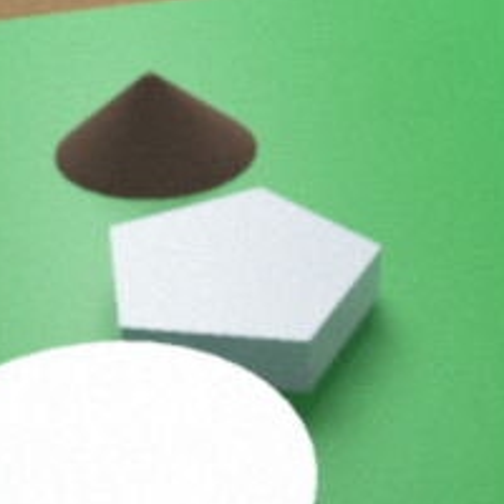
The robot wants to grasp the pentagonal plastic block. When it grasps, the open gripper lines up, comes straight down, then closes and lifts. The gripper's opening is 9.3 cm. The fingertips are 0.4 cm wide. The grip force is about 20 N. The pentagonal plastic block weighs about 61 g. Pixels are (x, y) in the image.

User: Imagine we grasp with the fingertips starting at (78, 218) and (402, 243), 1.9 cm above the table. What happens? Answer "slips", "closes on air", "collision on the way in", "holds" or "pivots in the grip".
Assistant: closes on air
